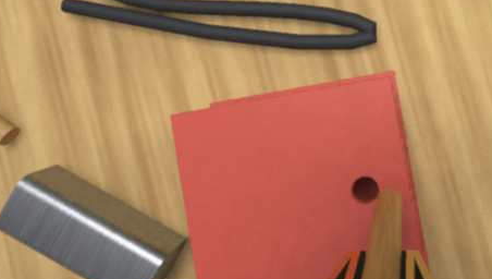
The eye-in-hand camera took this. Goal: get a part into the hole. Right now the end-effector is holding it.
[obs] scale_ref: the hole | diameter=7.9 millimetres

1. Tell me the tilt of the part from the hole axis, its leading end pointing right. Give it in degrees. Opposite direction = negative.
-0.4
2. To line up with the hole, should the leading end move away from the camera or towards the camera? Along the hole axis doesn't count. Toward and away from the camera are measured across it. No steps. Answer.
towards
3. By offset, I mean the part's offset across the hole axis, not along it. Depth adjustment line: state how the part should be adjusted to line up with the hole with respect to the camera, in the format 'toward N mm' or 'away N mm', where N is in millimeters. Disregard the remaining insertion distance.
toward 0.7 mm
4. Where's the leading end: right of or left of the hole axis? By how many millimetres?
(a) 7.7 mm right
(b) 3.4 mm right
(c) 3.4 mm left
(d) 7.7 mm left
a
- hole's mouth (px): (365, 190)
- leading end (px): (389, 201)
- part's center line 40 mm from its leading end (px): (383, 257)
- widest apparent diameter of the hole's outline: 27 px
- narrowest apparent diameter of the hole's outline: 27 px
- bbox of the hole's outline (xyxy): [351, 177, 378, 204]
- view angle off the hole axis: 16.3°
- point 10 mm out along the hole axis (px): (361, 200)
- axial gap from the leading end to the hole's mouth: 2.1 mm
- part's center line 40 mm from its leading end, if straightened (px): (382, 257)
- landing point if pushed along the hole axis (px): (390, 198)
